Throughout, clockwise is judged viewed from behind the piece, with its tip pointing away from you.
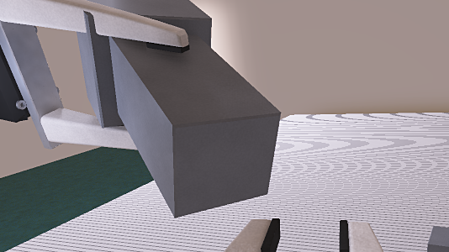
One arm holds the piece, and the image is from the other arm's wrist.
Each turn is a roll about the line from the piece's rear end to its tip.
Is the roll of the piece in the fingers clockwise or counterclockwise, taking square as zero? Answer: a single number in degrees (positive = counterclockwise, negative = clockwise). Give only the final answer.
6
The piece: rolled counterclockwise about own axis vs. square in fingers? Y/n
yes
